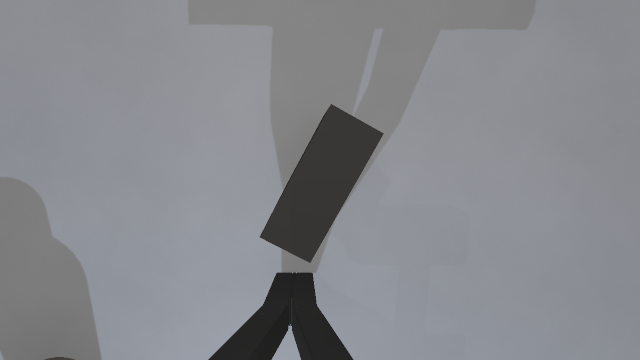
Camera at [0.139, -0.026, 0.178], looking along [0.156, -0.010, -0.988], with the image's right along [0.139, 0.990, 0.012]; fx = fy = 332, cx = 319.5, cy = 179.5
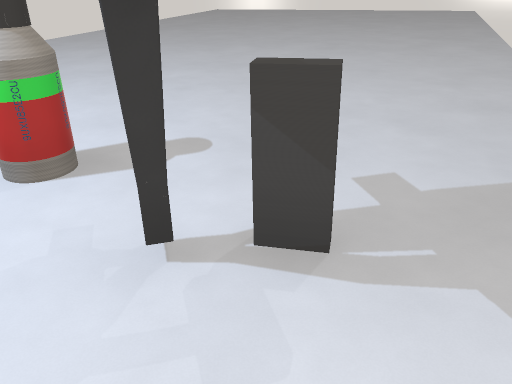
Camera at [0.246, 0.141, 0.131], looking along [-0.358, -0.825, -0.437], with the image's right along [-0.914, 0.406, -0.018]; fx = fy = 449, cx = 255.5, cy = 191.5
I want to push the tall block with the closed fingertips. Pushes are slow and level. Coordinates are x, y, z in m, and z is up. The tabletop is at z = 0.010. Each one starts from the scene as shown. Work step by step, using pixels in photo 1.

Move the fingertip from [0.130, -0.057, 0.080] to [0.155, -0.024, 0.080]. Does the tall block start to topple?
Center of mass: [318, 165]
Path: [202, 111] to [329, 180]
The push is 0.070 m up, and the edge of the base is 0.007 m past the center of mass.
Tipping takes table friction over about 0.1, and most tables have more.
Answer: Yes

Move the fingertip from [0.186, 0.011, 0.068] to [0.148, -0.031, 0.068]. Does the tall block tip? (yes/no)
Center of mass: [318, 165]
Path: [439, 250] to [301, 156]
The push is 0.058 m up, and the edge of the base is 0.008 m past the center of mass.
Tipping takes table friction over about 0.1, and most tables have more.
Answer: yes
